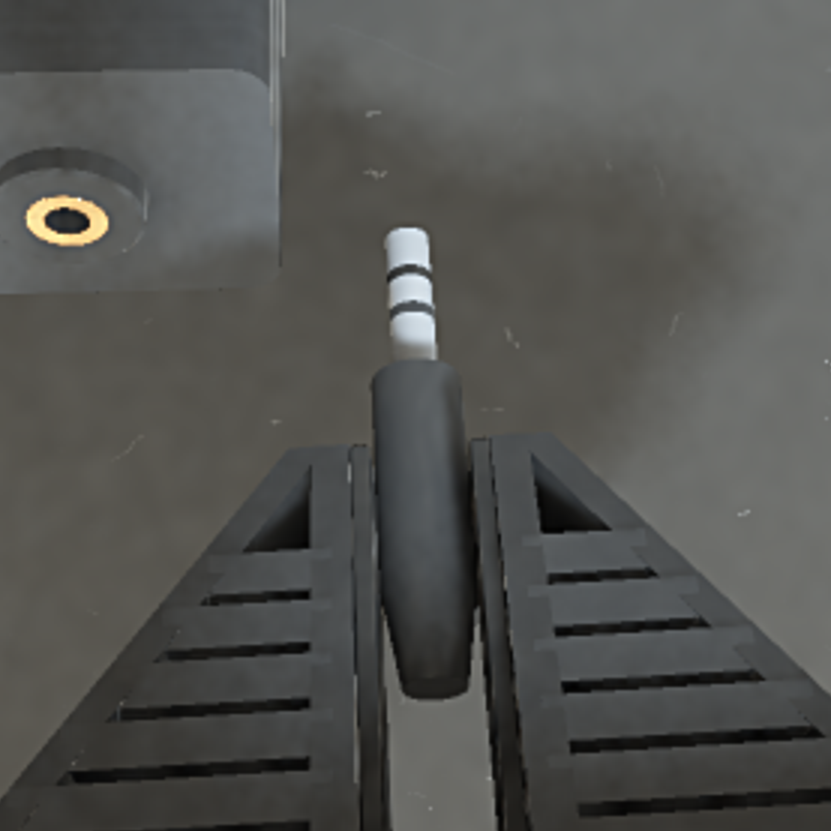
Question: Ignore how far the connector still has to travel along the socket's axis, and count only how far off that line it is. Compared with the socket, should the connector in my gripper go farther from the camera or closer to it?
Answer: It should go farther from the camera.
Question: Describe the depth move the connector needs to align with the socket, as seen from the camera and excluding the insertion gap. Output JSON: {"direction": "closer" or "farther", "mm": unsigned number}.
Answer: {"direction": "farther", "mm": 11.2}
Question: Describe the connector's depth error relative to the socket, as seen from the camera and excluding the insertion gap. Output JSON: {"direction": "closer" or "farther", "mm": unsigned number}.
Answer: {"direction": "closer", "mm": 11.2}
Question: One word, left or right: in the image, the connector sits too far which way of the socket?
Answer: right
